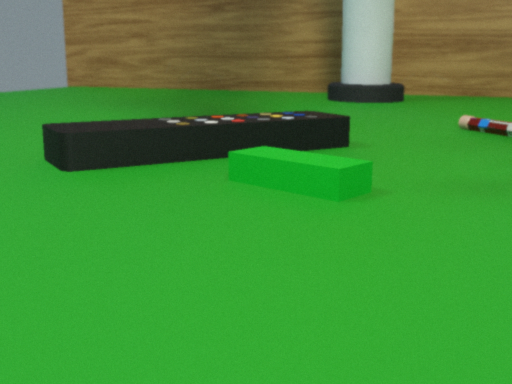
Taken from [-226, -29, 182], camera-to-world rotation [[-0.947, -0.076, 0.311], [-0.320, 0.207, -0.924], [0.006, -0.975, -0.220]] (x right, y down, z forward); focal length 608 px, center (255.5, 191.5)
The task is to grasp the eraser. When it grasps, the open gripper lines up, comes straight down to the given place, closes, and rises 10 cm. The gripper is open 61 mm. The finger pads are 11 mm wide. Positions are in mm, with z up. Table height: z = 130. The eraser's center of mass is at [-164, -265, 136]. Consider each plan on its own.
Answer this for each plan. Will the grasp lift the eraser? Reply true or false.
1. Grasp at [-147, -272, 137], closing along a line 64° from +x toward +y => true
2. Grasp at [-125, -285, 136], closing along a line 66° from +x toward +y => false
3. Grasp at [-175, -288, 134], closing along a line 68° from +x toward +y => false
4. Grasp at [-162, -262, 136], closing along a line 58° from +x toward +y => true
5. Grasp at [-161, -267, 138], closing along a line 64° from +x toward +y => true
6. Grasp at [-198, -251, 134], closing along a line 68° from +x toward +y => false
